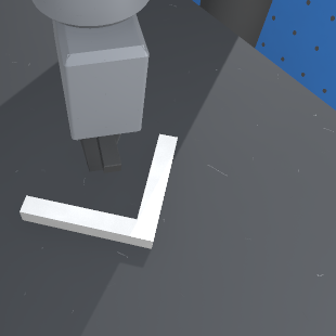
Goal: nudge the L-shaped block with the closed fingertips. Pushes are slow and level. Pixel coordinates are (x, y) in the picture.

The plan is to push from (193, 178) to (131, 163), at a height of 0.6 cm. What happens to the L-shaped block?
It slides, and turns counterclockwise by about 30° (seen from above).
